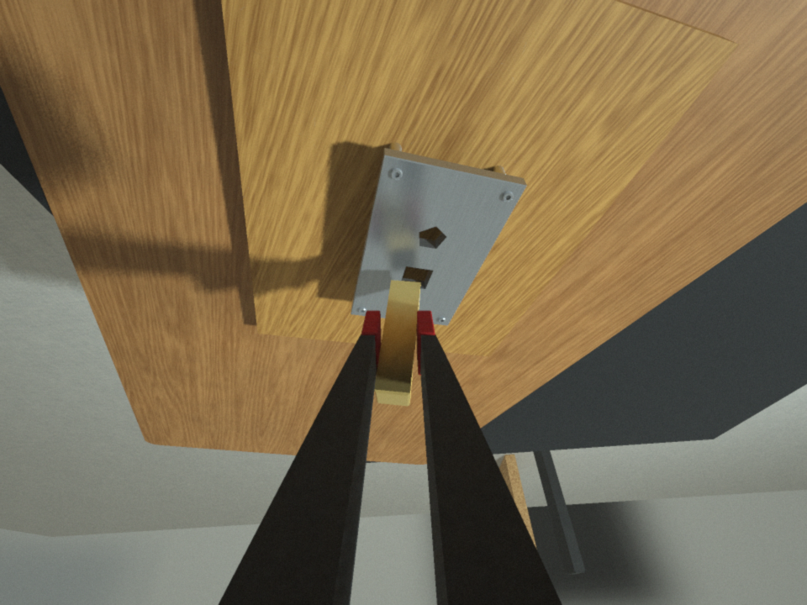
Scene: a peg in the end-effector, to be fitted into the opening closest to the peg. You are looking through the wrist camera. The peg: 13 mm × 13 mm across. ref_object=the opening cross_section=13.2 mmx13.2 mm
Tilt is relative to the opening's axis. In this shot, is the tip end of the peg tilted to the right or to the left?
It's tilted to the right.
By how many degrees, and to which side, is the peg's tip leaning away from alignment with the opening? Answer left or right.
8.6 degrees, right
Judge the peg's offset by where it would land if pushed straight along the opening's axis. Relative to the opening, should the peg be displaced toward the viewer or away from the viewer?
Away from the viewer
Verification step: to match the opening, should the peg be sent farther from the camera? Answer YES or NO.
YES
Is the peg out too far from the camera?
No
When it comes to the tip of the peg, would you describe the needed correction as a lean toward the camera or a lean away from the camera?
Away
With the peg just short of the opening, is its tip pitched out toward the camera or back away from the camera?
Out toward the camera
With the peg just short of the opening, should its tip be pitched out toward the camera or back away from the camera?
Back away from the camera
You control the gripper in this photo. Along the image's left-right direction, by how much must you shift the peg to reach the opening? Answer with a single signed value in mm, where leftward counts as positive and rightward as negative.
-5.0 mm
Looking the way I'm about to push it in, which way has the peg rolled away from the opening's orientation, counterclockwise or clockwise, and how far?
Counterclockwise, 13.9°.
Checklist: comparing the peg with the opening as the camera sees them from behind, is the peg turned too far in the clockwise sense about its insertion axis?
No
